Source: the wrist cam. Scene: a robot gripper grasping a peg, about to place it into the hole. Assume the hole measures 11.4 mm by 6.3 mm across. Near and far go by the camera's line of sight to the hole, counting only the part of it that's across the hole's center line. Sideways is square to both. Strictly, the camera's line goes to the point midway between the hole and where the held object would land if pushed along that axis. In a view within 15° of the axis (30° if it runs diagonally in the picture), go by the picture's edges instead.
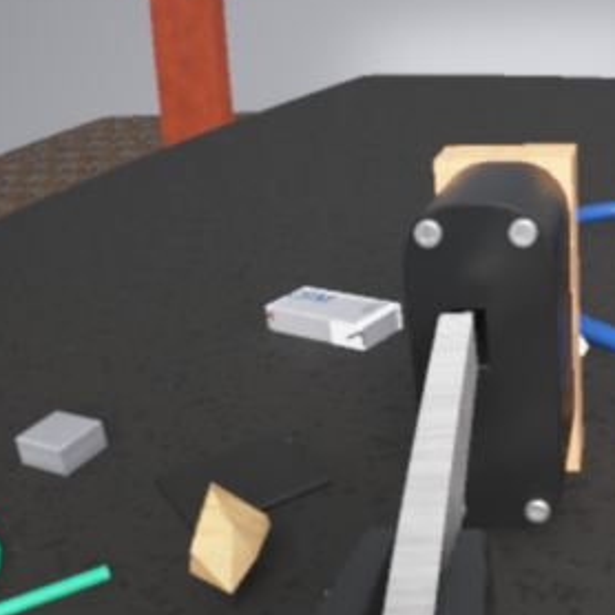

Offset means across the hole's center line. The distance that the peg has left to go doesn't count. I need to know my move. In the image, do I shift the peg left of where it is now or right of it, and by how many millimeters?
Right of it, 2 mm
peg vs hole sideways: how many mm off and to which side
2 mm, left
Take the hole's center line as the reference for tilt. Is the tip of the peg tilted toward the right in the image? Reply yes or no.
no
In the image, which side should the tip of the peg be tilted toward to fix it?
Right
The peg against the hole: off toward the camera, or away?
toward the camera
